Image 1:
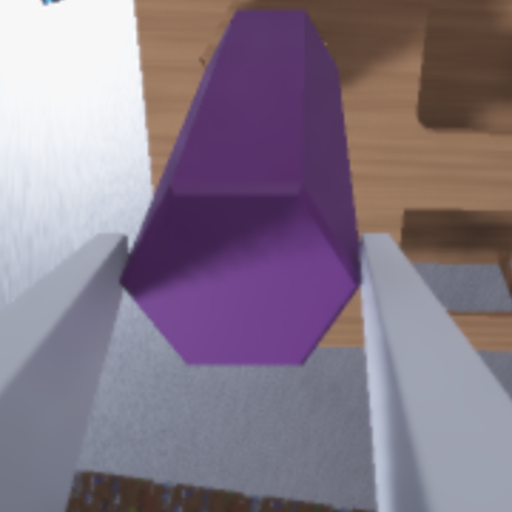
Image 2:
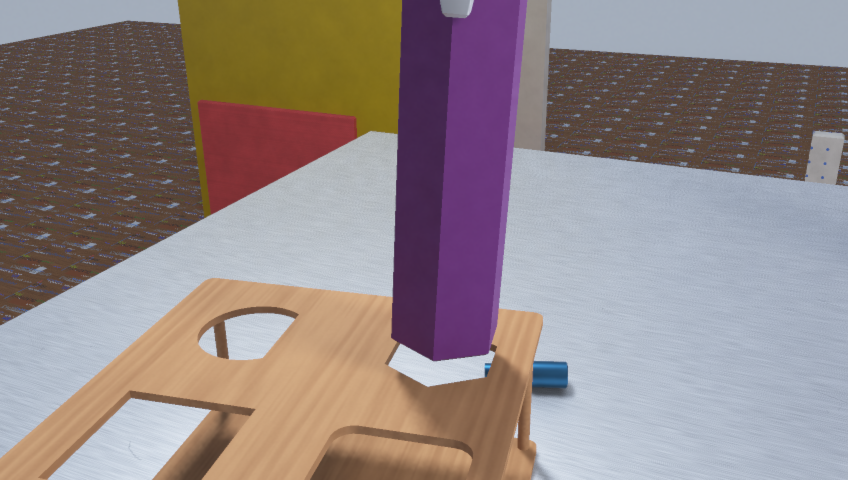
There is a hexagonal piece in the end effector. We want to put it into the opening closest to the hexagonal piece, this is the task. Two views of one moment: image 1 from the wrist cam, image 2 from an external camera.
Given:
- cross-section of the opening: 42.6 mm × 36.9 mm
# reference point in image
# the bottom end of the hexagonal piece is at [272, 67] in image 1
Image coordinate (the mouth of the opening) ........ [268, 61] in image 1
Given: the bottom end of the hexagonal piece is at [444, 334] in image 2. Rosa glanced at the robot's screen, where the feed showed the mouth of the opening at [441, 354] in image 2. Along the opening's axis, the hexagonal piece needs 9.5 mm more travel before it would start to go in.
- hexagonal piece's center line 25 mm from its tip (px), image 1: [268, 93]
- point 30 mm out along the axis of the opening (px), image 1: [262, 97]
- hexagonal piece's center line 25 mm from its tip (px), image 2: [448, 271]
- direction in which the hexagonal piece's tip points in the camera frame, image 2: [-0.04, 0.91, 0.41]
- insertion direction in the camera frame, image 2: [0.01, 0.92, 0.39]
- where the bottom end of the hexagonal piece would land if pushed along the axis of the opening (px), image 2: [444, 357]
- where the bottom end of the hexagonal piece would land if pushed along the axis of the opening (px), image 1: [273, 57]
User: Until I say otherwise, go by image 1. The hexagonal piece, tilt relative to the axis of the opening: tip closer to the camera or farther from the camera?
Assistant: farther
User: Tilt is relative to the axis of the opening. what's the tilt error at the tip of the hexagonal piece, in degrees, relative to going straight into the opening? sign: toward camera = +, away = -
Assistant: -3°
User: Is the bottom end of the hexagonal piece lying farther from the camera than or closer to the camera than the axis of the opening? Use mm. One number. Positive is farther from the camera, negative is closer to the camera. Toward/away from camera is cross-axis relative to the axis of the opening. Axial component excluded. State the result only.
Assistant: -2
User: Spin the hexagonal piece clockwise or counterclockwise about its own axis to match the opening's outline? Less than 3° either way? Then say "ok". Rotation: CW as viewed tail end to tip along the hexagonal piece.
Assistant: ok
